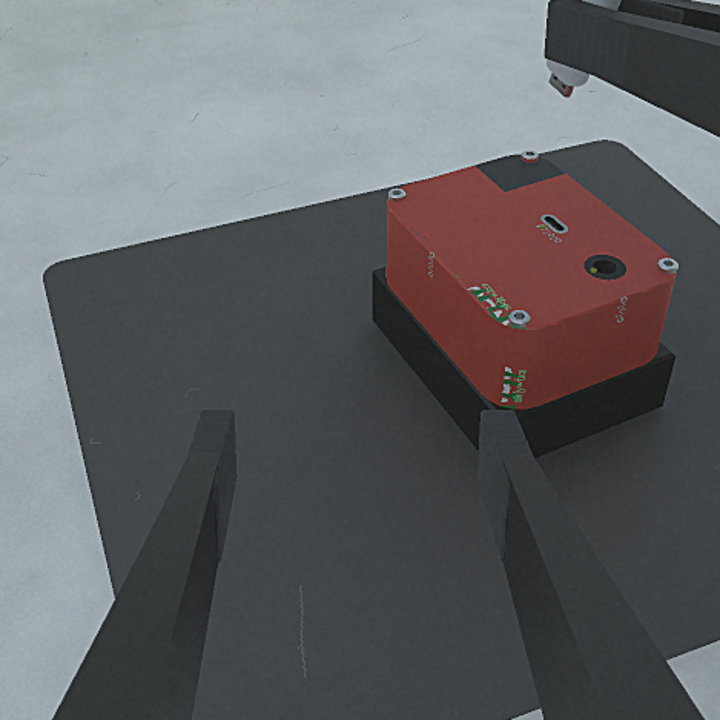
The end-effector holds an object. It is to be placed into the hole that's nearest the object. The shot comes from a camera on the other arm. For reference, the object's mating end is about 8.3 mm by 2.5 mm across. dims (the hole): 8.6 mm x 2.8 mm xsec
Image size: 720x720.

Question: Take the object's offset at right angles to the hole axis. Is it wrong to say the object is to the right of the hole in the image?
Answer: Yes
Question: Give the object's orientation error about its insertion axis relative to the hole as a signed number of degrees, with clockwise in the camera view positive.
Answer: -11°
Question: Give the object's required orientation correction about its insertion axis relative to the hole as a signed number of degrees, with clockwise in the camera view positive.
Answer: 11°
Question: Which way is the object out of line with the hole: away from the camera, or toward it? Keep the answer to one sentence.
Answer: It is out of line away from the camera.
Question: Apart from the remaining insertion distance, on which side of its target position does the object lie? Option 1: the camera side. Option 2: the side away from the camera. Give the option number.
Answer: 2
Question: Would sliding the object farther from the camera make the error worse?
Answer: Yes
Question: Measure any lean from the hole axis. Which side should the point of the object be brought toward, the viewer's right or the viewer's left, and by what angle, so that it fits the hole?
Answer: The viewer's right, 10°
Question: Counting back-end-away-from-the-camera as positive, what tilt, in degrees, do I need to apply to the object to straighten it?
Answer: 18 degrees
